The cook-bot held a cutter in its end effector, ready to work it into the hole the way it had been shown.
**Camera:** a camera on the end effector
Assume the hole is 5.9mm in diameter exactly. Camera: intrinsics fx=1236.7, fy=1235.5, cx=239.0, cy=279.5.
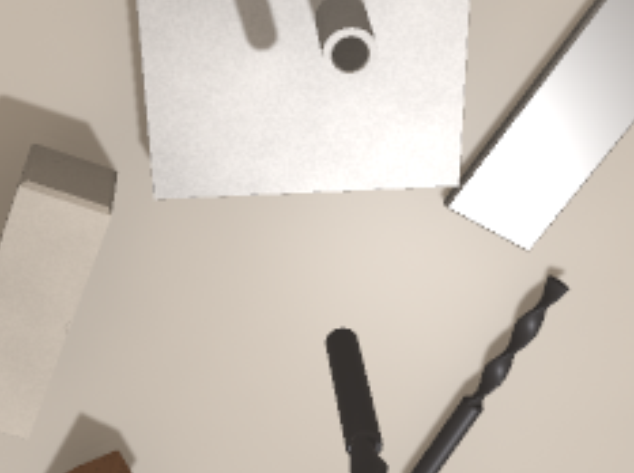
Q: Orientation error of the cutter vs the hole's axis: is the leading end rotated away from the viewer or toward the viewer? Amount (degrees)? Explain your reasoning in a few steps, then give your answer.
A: If it were straight, the cutter would be seen about 35° from end-on
It's seen about 32° from end-on
Its back end leans 35 - 32 = 3° toward the viewer, so its leading end points away from the viewer
Answer: away, 3 deg

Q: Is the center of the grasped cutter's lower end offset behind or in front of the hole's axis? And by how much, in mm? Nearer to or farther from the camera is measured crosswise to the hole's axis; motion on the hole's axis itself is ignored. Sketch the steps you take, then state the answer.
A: Leading end at (341, 340), hole at (350, 54)
Gap along the axis ≈ 32.1 mm
Pushed straight in, it lands at (325, 238)
Its miss has a component of 175.1 px away from the viewer
Scale that way ≈ 5.31 px/mm
Offset = 175.1 / 5.31 = 33.0 mm
Answer: behind, 33.0 mm

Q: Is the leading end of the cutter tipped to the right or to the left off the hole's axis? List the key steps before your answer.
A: Leading end at (341, 340)
30 mm back along its center line: (366, 458)
If it were straight, that would be at (360, 465)
The difference has a component of 7.5 px to the right
At about 7.48 px/mm, that's 7.5 / 7.48 = 1.0 mm
Its back end leans asin(1.0 / 30) = 2° that way, so its leading end points to the left
Answer: left

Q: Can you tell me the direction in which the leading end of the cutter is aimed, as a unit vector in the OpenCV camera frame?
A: [-0.04, -0.48, 0.87]

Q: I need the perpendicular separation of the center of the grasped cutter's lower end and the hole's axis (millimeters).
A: 34.5 mm
